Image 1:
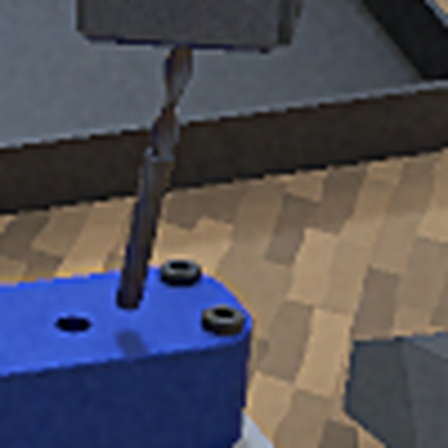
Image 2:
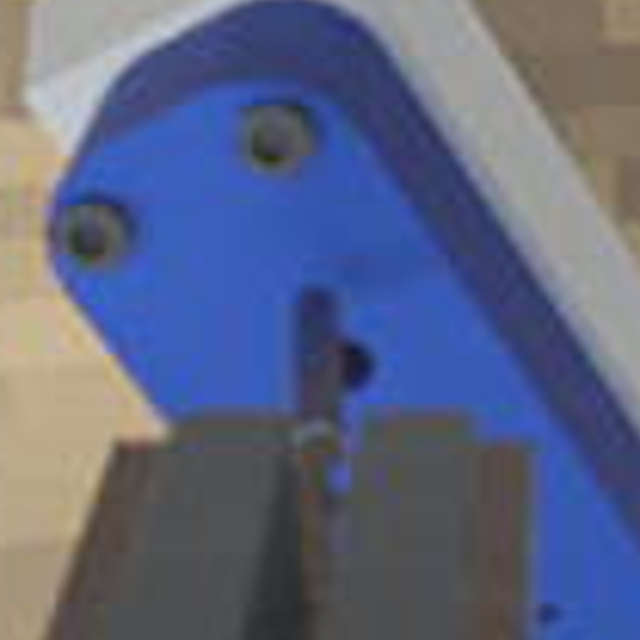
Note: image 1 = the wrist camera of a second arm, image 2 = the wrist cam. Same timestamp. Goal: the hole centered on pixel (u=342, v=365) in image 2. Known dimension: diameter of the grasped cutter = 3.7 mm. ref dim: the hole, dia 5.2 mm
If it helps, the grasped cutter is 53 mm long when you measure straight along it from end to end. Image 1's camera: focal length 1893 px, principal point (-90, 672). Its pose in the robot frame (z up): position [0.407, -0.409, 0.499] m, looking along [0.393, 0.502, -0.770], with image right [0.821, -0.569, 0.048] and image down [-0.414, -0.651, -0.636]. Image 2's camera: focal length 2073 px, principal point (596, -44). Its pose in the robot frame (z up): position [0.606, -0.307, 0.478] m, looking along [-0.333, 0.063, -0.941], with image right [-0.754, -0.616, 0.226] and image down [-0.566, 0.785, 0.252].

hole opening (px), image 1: (73, 324)
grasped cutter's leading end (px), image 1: (127, 305)
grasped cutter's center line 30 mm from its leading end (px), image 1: (169, 107)
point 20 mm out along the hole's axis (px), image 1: (78, 186)
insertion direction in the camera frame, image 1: [0.02, 0.81, 0.59]
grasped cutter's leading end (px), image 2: (315, 305)
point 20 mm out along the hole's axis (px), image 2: (309, 528)
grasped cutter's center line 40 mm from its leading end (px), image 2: (319, 585)
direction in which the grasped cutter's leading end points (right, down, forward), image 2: [-0.14, -0.24, 0.96]
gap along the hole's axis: 0.0030 m
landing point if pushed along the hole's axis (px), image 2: (320, 284)
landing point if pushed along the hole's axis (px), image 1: (126, 325)

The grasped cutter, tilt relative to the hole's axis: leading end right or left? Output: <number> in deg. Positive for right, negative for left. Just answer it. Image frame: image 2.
-6

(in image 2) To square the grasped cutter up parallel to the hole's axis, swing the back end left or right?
left

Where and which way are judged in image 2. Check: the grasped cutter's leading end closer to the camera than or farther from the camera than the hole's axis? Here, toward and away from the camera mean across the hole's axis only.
closer

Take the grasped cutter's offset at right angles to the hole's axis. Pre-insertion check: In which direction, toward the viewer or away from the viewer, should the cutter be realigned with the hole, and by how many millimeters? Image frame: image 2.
Away from the viewer, 6.7 mm

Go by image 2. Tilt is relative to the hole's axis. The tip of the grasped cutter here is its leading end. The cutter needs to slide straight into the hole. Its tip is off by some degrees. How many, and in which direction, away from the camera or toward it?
10 degrees, away from the camera.
